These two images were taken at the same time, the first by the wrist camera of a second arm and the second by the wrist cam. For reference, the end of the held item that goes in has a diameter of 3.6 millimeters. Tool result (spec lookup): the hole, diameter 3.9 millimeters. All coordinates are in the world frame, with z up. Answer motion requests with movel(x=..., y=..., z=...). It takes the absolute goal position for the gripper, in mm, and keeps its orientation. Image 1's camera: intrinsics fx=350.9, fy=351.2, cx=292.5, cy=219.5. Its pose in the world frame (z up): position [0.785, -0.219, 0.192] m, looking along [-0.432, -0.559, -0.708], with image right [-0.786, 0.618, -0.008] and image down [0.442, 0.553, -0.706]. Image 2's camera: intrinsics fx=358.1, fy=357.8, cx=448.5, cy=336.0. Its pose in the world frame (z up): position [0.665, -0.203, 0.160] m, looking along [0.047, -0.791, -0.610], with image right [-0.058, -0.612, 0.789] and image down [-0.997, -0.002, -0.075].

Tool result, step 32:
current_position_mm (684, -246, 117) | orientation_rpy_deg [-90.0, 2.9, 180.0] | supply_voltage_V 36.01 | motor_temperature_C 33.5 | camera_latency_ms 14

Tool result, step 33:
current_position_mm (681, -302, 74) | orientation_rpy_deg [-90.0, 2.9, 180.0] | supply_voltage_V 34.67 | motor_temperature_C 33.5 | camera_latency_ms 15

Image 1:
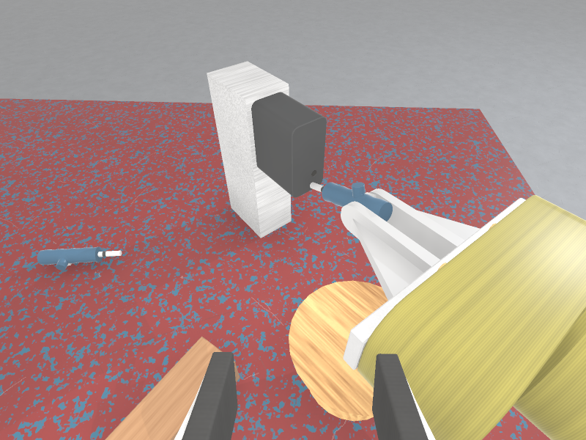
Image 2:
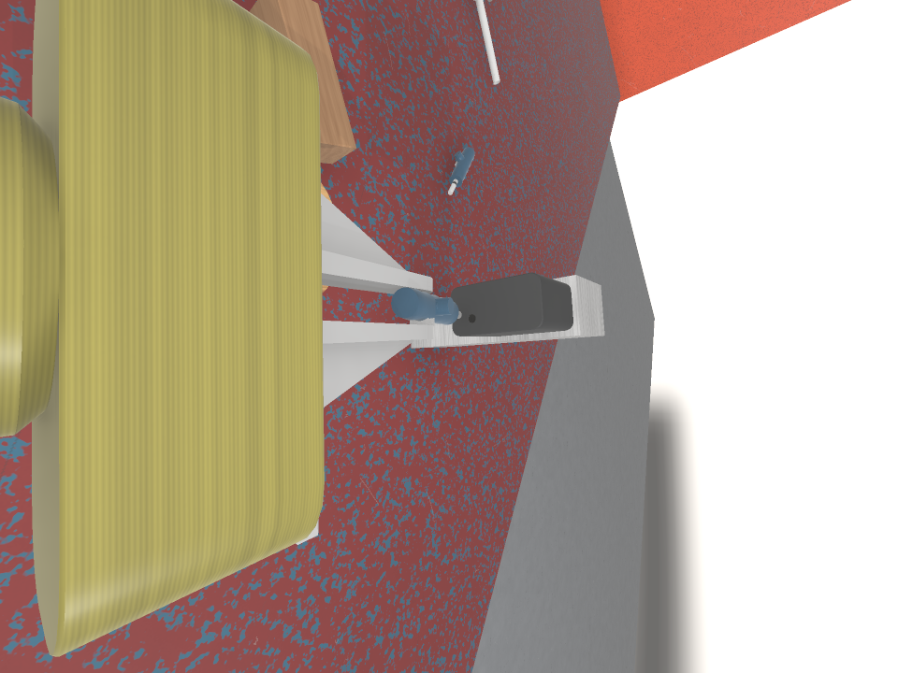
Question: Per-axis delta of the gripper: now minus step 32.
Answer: (-3, -56, -43)
